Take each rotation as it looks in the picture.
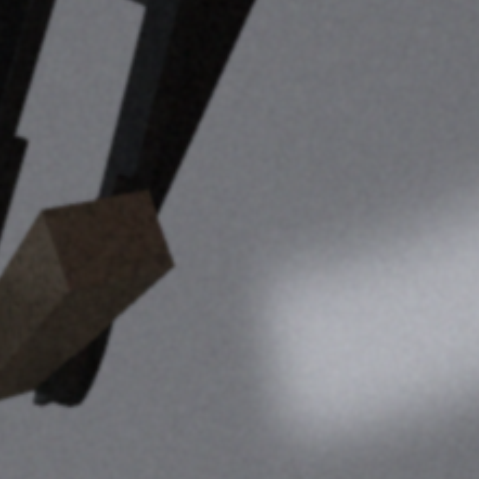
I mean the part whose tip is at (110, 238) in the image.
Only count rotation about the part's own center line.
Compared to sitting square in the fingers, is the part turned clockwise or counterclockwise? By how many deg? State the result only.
counterclockwise, 31°
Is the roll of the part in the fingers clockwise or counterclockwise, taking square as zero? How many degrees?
counterclockwise, 31°
